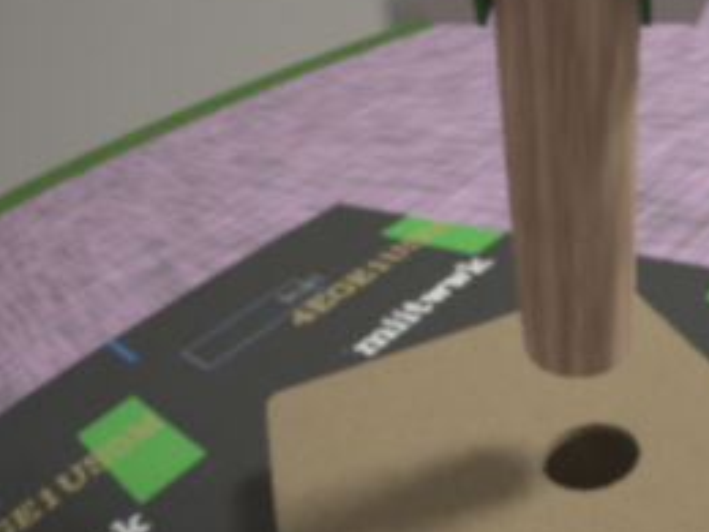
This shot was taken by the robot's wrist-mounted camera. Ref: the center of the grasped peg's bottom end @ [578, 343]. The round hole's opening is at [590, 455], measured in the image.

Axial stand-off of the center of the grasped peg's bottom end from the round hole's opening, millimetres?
28.5 mm

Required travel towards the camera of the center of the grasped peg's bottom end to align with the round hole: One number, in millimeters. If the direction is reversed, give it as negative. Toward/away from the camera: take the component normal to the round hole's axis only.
-0.5

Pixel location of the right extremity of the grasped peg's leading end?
[623, 338]

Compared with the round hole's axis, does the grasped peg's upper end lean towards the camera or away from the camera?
towards

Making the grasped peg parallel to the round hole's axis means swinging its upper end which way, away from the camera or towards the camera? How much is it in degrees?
away, 12°

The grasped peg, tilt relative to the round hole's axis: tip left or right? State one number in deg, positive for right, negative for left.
-6

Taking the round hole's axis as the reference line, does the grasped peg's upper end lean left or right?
right

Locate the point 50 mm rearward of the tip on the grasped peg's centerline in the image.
[569, 99]

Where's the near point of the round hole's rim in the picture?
[597, 490]

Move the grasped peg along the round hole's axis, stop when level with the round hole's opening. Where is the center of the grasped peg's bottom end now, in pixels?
[601, 455]
